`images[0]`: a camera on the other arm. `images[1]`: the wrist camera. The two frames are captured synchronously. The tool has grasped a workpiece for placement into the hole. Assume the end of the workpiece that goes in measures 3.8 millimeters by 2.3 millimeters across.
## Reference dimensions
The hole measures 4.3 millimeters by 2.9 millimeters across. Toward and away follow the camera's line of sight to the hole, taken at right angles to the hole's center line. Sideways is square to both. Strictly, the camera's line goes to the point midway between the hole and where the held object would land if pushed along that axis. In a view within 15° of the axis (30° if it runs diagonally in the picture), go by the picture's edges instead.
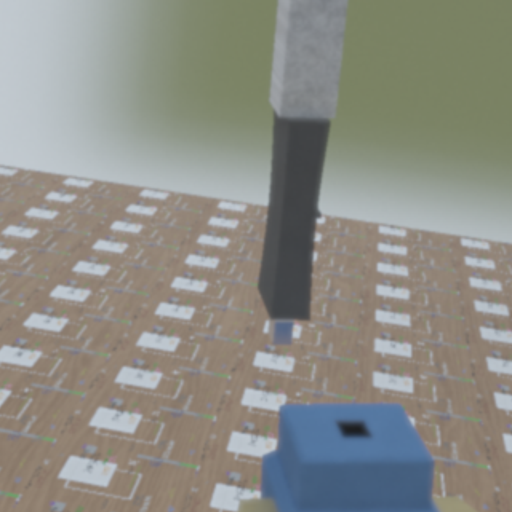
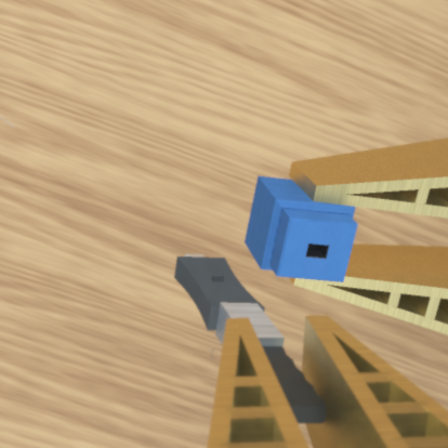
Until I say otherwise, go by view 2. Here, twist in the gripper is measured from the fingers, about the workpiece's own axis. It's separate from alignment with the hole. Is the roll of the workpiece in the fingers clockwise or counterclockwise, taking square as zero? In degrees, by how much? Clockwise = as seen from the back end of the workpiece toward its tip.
clockwise, 7°
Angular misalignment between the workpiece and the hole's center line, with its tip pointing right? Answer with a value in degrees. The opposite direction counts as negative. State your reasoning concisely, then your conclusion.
Tip at (193, 259)
50 mm back along its center line: (275, 373)
If it were straight, that would be at (249, 383)
The difference has a component of 26.8 px right
At about 6.2 px/mm, that's 26.8 / 6.2 = 4.3 mm
Its back end leans asin(4.3 / 50) = 5° that way, so its tip points left
Answer: -5
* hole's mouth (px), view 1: (353, 429)
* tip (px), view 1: (279, 339)
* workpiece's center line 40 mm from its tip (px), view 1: (310, 18)
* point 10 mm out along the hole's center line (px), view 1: (358, 340)
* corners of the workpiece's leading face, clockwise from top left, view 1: (267, 332), (286, 333), (291, 345), (272, 345)
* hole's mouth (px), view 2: (317, 251)
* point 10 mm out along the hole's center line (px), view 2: (332, 270)
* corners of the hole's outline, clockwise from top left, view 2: (309, 244), (328, 245), (325, 258), (306, 256)
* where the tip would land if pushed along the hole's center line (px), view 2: (192, 257)
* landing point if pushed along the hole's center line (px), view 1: (279, 344)
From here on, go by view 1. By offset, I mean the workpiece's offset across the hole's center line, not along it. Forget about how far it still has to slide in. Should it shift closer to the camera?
Yes
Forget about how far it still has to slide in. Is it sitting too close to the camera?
No
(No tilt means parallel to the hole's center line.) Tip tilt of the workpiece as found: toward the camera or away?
As found, the tip is tilted 4° away from the camera.
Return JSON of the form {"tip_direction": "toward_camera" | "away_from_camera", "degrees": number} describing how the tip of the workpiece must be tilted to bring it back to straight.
{"tip_direction": "toward_camera", "degrees": 4}
